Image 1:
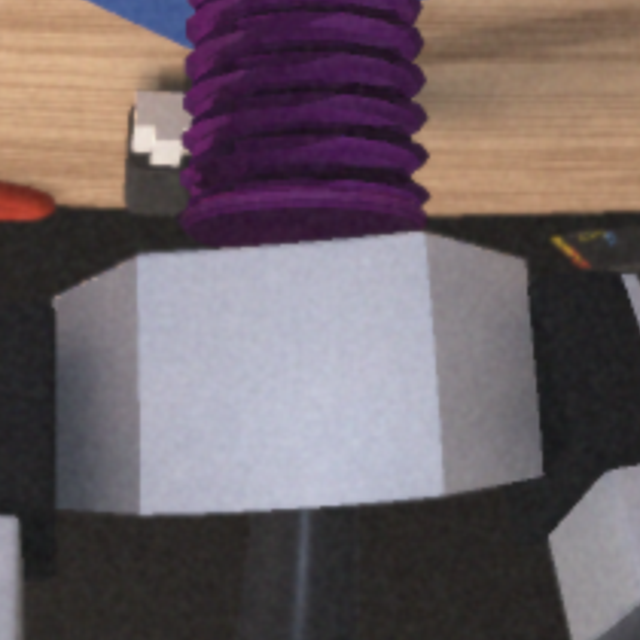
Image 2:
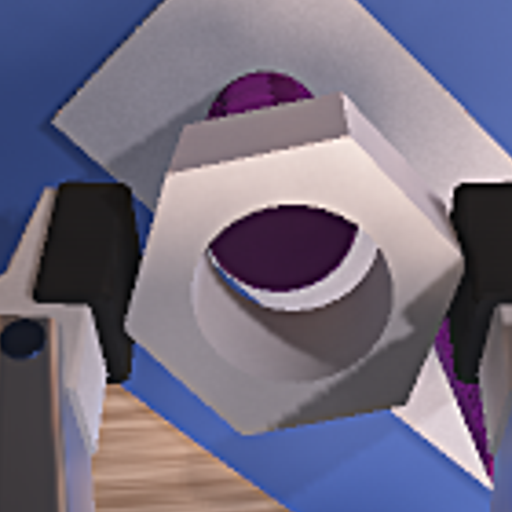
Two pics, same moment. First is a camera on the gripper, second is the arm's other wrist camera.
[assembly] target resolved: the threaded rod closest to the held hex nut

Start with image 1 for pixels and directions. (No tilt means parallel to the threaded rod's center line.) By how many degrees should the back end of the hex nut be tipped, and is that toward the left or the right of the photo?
4°, toward the left.
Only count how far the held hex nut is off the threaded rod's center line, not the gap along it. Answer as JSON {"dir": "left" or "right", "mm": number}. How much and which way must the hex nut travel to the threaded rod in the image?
{"dir": "right", "mm": 1.1}
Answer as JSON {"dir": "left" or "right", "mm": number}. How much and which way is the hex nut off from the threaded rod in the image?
{"dir": "left", "mm": 1.1}
